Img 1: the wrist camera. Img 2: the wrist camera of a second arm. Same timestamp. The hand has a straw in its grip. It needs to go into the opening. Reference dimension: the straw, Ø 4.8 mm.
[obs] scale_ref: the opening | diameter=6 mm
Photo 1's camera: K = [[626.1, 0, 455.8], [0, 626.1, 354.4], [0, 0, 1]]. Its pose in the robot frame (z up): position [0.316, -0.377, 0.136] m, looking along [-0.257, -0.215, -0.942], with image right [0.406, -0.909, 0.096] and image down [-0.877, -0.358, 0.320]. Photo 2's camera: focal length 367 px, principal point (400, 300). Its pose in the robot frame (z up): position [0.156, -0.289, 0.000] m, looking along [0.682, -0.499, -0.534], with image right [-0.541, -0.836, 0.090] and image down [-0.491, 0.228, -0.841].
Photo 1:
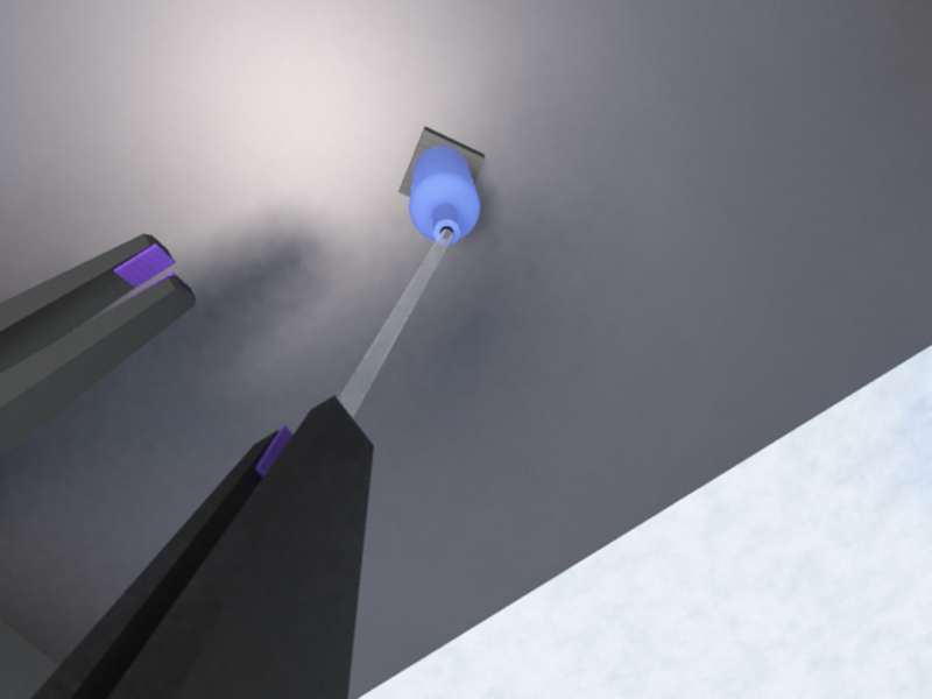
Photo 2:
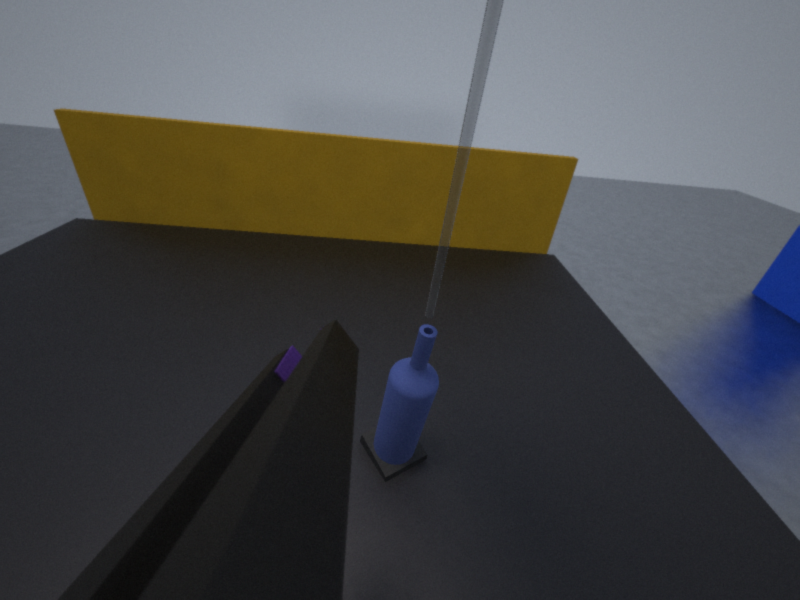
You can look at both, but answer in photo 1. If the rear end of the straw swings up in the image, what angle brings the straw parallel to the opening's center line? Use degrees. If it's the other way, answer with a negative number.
0.9
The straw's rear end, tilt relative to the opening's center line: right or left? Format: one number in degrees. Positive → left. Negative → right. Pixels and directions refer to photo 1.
10.9
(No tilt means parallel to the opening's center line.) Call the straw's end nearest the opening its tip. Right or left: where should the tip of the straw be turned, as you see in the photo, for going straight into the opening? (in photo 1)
left
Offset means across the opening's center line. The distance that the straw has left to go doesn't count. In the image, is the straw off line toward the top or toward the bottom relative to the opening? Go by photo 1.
Toward the top
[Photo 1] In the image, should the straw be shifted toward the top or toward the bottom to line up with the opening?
Toward the bottom
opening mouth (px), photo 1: (446, 232)
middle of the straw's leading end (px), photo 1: (447, 234)
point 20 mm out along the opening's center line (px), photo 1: (448, 245)
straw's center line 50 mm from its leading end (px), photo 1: (423, 275)
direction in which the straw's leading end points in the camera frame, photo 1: [0.15, -0.45, 0.88]
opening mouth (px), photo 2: (428, 330)
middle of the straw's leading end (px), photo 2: (429, 315)
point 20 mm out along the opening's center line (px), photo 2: (435, 306)
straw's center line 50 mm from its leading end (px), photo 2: (442, 251)
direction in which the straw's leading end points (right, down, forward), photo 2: [-0.07, 0.66, 0.75]
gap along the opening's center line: 11.6 mm
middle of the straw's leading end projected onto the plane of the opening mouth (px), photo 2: (425, 329)
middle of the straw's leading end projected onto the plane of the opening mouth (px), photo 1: (446, 227)
